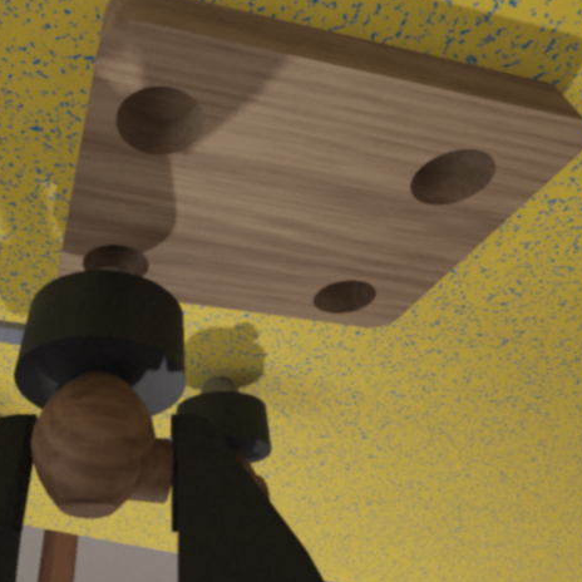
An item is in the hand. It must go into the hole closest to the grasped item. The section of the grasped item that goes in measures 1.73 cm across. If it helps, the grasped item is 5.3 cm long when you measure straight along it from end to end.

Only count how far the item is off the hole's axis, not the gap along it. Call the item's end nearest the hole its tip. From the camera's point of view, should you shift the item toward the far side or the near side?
The far side

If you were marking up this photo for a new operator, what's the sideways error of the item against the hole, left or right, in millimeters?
Left, 0.9 mm

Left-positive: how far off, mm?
0.9 mm

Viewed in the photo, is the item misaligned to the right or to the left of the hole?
Left

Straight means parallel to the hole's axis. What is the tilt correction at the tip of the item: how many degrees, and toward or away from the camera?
5° toward the camera

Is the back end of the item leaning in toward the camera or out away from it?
toward

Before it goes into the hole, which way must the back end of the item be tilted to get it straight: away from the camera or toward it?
The back end must be tilted 5° away from the camera.
